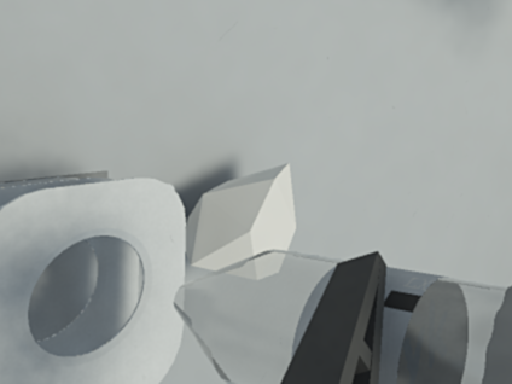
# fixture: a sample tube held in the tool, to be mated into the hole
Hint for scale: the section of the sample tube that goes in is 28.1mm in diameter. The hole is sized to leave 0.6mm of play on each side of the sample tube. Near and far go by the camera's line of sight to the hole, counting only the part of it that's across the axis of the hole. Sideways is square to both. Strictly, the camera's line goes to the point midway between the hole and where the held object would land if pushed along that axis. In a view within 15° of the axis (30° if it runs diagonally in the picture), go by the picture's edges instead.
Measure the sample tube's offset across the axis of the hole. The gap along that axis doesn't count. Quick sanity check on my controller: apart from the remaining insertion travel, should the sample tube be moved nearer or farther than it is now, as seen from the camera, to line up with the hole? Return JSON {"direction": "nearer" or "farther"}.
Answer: {"direction": "nearer"}
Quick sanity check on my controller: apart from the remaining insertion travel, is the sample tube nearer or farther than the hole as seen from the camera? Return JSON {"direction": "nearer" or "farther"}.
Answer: {"direction": "farther"}
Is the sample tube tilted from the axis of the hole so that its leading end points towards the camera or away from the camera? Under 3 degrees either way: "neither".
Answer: Towards
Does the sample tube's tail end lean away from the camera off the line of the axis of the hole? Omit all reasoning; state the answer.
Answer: Yes
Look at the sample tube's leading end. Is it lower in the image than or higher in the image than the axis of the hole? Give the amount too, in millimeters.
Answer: Higher, 3.0 mm
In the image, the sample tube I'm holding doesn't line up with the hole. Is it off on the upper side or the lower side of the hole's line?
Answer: upper
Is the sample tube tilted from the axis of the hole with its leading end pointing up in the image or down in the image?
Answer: Up
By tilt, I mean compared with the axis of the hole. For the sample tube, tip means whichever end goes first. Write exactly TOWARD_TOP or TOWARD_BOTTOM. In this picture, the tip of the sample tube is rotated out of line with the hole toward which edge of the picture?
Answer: TOWARD_TOP
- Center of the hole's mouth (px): (92, 294)
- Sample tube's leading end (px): (186, 297)
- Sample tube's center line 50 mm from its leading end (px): (351, 336)
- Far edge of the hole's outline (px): (141, 302)
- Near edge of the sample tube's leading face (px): (174, 295)
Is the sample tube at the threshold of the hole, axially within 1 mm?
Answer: No
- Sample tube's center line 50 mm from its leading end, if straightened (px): (342, 323)
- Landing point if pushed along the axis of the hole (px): (111, 284)
